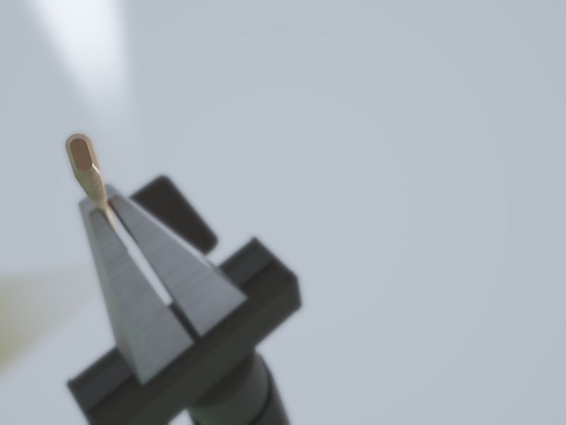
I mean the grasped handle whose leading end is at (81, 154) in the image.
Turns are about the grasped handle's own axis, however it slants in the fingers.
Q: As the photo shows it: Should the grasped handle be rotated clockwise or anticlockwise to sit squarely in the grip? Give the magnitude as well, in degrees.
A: Anticlockwise, 19°
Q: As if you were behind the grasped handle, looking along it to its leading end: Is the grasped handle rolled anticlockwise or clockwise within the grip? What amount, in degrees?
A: Anticlockwise, 19°
